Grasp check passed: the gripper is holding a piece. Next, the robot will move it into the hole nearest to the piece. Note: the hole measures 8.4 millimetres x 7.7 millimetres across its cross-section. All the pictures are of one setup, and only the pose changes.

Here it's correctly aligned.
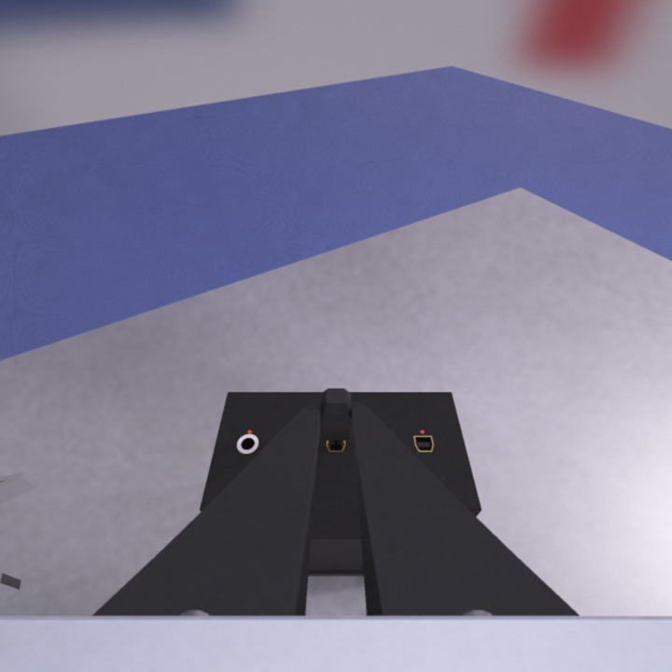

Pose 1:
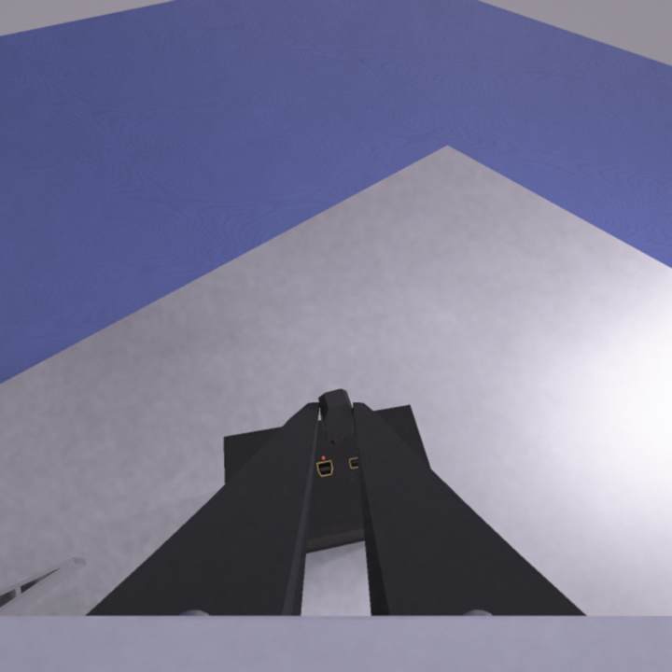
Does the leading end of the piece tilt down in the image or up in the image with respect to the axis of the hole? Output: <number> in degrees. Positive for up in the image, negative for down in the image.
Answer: -5
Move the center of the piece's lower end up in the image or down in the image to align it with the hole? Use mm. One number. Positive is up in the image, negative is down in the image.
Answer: -1
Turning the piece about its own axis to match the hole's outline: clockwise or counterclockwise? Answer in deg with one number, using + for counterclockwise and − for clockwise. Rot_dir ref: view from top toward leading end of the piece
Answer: -5
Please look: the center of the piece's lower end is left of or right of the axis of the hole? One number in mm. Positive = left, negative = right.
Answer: -6
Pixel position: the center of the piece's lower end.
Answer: (337, 437)
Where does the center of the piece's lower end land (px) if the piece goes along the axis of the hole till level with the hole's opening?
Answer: (334, 466)
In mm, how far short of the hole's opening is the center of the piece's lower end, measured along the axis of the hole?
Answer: Unclear from nearly end-on: about 51 to 78 mm. A look from the side would settle it.

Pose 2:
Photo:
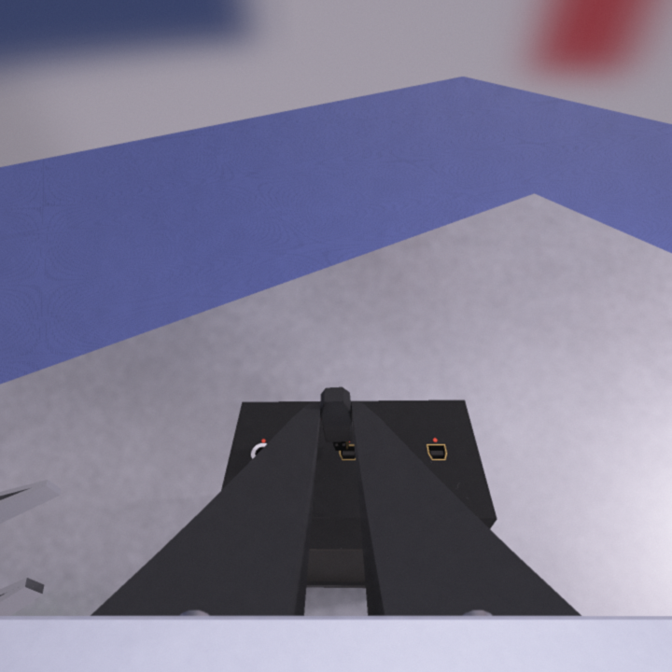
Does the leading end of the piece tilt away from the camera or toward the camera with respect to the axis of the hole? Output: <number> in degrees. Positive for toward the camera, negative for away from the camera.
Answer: 2
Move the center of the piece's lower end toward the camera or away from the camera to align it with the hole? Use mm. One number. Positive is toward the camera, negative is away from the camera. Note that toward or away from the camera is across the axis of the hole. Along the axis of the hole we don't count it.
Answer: 1
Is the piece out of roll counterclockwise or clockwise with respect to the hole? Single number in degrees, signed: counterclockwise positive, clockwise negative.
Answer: 1
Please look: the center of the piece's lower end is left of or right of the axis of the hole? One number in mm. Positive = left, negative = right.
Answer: 4
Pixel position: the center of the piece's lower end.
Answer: (341, 444)
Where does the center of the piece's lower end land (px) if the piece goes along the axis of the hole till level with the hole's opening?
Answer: (341, 450)
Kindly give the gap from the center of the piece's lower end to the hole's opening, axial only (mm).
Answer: 7

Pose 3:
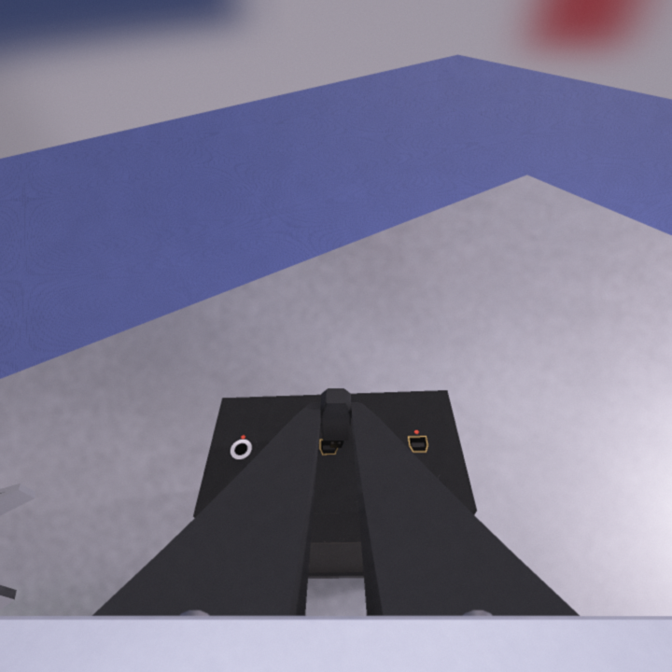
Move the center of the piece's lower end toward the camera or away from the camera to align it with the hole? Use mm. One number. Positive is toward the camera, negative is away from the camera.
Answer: 1
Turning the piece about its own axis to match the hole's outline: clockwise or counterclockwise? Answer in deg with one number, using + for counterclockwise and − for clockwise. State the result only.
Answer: 0
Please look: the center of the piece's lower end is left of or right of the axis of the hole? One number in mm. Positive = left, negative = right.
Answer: -4
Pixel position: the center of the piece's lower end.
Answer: (335, 441)
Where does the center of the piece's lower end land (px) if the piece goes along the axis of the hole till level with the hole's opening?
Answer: (336, 443)
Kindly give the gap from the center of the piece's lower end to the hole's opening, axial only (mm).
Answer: 2

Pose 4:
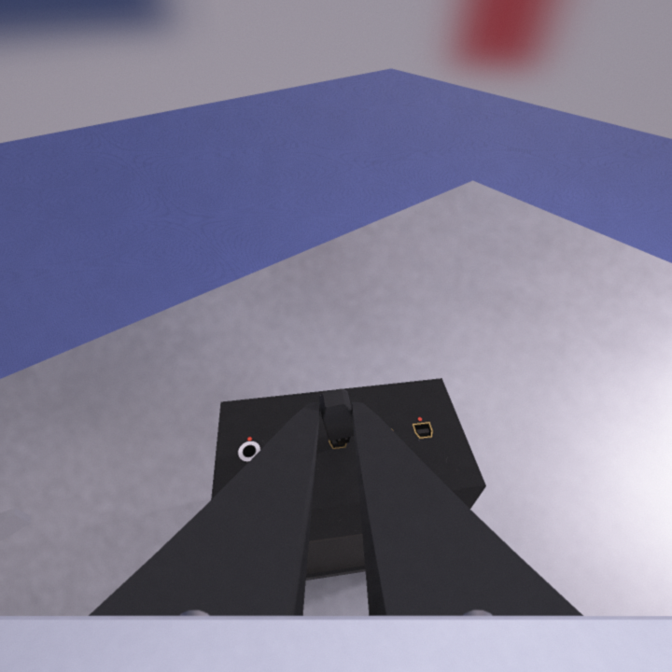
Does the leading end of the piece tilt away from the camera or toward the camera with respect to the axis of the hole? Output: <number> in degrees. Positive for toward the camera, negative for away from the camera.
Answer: -5
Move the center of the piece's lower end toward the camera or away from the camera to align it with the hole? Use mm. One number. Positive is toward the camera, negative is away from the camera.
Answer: 1
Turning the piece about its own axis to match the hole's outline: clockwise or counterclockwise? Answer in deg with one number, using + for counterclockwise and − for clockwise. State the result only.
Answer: -2
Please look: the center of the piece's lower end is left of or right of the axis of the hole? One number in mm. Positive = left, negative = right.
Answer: -2
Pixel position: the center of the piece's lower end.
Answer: (342, 437)
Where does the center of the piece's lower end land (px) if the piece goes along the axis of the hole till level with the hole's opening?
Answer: (342, 439)
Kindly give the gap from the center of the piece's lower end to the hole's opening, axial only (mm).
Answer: 2

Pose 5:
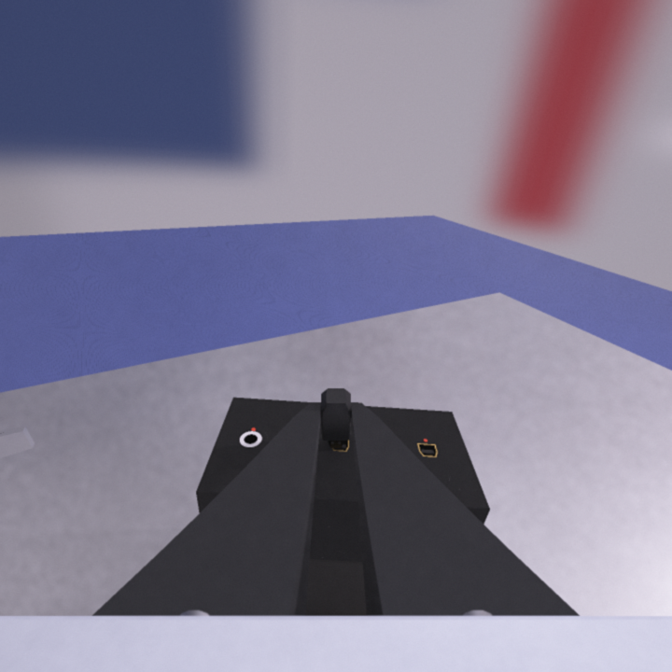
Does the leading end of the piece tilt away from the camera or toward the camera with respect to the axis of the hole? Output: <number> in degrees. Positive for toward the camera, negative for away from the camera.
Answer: -17
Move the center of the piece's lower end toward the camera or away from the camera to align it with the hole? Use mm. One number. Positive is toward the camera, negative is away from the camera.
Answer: 1
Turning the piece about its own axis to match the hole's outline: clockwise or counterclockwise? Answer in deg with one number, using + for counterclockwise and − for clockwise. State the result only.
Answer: -1
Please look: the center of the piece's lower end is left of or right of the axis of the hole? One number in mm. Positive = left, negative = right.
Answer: 2
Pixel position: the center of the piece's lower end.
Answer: (335, 441)
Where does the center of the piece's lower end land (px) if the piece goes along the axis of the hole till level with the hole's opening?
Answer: (335, 443)
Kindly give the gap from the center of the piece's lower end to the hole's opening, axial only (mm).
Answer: 1

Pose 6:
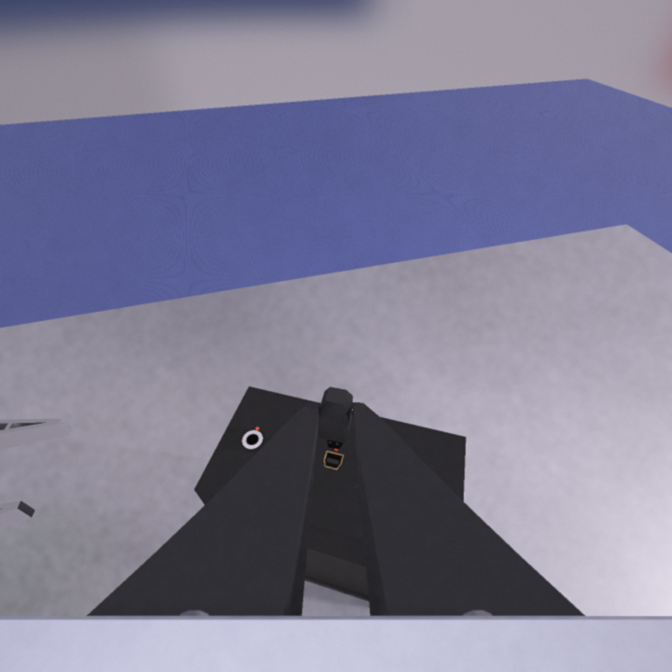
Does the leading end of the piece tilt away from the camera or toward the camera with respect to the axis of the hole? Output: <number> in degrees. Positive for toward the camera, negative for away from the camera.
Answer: 1
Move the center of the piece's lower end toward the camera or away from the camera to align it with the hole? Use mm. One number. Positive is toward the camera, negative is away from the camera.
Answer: 5
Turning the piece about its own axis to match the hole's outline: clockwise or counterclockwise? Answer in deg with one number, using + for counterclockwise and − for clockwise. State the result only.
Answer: -3
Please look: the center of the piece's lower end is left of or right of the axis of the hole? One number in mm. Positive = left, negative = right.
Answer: -1
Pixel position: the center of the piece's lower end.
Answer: (335, 442)
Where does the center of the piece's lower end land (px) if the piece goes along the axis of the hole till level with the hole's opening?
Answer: (335, 452)
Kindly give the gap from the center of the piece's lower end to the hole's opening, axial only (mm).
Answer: 10

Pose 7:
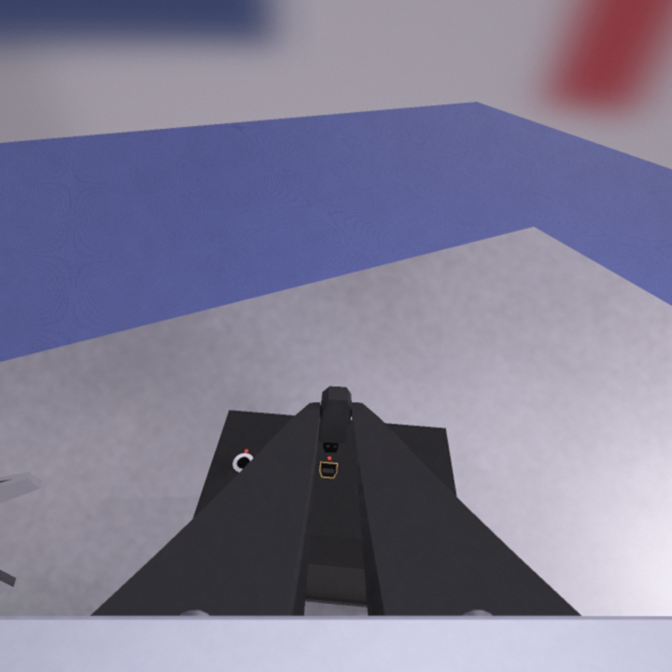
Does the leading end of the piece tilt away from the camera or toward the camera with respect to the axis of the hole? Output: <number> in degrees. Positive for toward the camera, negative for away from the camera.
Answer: 3
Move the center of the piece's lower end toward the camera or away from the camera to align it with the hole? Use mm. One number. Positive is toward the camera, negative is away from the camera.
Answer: 4
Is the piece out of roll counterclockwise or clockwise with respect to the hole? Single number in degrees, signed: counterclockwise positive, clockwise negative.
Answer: 4
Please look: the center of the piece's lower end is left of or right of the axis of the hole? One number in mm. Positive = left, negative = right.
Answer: 0
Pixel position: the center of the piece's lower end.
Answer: (330, 446)
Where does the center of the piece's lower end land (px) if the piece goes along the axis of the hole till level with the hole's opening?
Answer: (329, 463)
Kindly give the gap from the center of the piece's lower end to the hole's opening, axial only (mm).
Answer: 18
